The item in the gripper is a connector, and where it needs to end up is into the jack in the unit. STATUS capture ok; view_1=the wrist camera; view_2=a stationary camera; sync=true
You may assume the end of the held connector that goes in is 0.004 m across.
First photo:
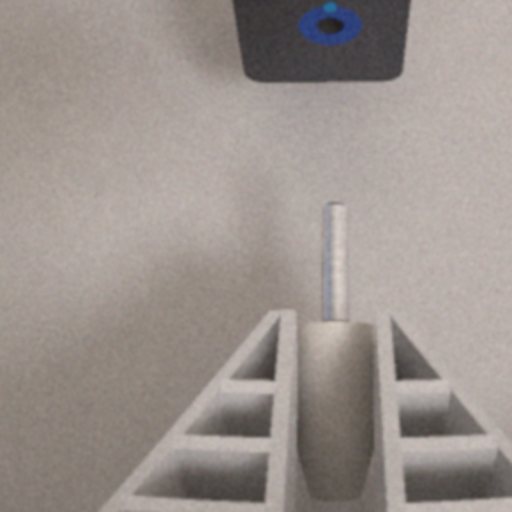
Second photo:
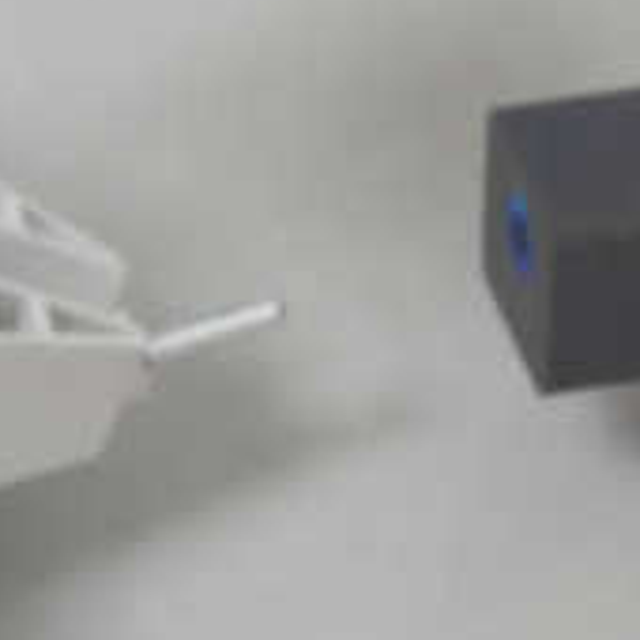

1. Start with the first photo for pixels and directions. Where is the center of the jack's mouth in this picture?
[330, 25]

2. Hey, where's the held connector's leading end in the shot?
[335, 203]

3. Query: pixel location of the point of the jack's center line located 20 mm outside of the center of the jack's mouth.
[331, 132]

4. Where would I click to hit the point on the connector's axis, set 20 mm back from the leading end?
[335, 338]

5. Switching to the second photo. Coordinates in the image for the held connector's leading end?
[283, 308]

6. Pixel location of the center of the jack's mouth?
[520, 237]

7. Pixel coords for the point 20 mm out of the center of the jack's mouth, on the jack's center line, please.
[357, 261]

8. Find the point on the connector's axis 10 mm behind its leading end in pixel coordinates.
[203, 332]

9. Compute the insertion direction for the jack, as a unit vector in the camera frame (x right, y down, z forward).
[0.98, -0.15, 0.10]

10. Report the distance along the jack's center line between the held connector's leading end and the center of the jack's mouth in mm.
29.3 mm

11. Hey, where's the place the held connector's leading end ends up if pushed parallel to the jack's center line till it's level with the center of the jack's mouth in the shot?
[519, 272]

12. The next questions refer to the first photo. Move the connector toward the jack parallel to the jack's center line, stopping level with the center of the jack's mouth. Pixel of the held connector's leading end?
[333, 43]

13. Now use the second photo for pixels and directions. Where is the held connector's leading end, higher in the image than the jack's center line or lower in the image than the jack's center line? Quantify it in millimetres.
Lower, 4.2 mm

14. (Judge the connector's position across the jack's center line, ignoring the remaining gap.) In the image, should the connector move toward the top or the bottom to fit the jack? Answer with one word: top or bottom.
top

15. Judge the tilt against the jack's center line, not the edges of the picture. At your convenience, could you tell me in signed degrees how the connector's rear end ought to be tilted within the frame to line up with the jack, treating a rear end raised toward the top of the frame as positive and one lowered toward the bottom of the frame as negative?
+9°

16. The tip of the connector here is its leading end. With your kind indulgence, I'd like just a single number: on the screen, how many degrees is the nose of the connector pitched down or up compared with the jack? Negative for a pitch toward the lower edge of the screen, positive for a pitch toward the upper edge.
+9°

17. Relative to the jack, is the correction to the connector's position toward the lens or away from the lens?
Toward the lens

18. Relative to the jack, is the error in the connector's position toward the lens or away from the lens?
Away from the lens

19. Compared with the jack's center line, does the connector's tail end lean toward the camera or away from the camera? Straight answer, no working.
Away

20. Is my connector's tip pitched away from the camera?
No.

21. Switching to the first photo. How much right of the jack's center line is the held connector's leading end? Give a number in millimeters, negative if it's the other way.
0.5
